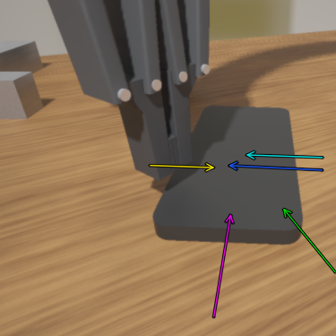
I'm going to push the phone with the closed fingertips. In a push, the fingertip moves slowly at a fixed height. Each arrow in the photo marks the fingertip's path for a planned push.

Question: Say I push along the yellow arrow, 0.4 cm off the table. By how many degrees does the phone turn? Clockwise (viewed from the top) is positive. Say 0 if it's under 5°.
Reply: -15
